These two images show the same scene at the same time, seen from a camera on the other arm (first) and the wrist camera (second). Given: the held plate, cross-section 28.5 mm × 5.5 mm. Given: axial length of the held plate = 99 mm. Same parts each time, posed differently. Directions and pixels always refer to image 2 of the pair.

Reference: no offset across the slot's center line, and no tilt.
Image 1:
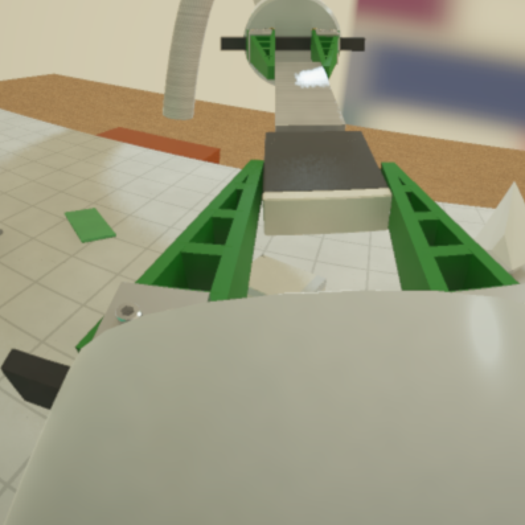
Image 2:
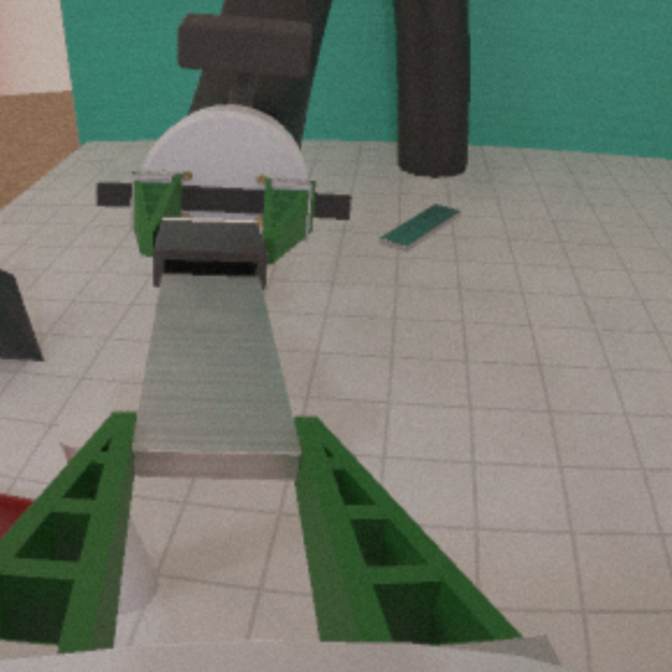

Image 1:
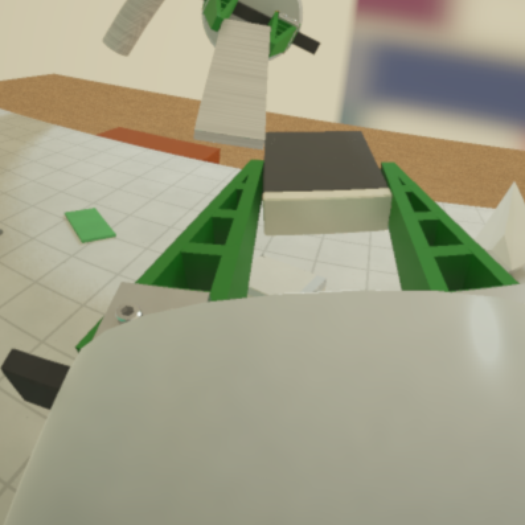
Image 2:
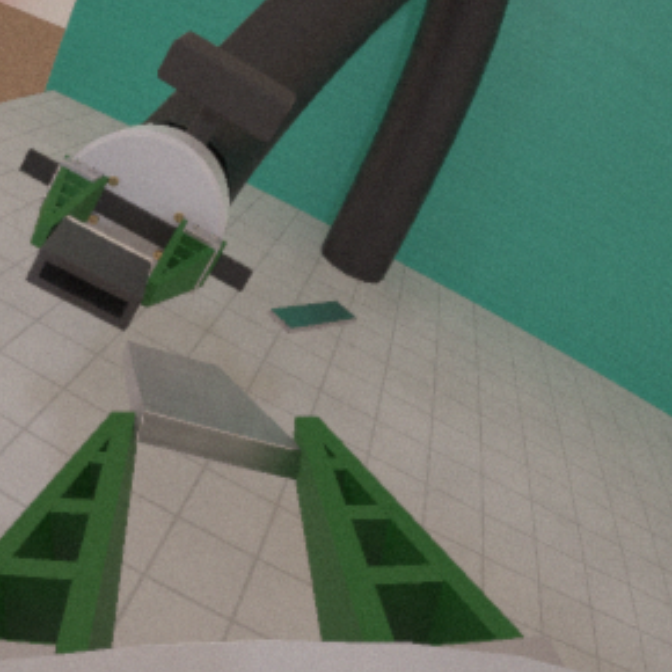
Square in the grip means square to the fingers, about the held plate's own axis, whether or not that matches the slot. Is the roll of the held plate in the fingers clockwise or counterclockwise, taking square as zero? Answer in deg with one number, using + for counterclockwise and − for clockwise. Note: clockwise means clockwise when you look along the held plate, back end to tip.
-14.6

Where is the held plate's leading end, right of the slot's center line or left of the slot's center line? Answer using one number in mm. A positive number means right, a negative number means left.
31.4
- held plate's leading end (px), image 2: (170, 362)
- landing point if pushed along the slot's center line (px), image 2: (171, 345)
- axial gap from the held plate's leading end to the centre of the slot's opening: 13.0 mm
